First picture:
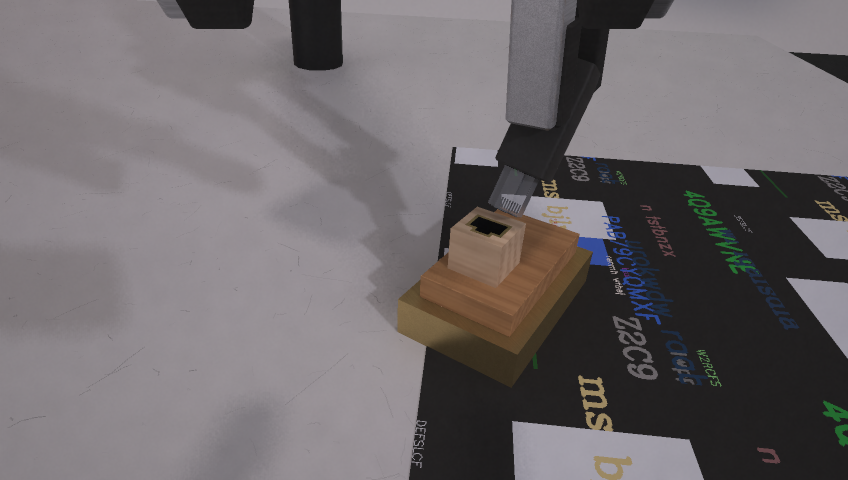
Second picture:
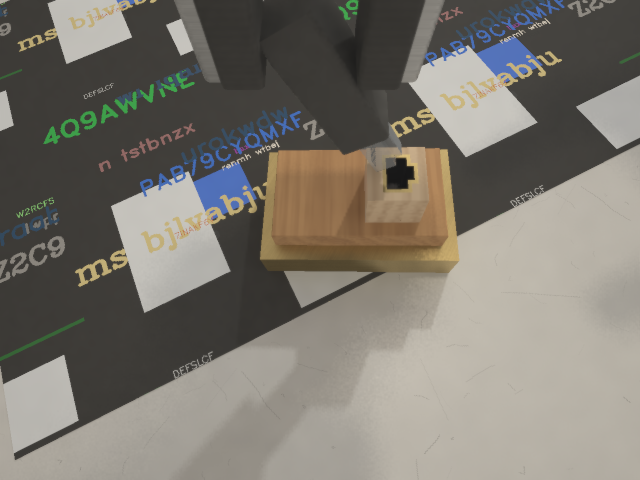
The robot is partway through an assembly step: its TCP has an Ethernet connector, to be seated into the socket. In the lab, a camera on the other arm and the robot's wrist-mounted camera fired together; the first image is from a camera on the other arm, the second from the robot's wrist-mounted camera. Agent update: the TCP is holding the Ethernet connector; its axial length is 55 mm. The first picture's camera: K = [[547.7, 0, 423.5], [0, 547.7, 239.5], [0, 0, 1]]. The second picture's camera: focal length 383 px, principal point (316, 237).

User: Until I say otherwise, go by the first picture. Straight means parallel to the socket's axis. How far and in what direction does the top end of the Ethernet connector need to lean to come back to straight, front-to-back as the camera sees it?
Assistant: 23.4° toward the camera
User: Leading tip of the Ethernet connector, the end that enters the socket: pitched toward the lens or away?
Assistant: Toward the lens
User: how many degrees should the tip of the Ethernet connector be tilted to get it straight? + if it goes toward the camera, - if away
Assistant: -23.4°
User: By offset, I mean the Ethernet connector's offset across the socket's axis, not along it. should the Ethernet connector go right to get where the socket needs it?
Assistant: no
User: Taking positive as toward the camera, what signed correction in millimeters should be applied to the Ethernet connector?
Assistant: +2 mm
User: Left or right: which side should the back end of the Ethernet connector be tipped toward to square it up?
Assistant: Left
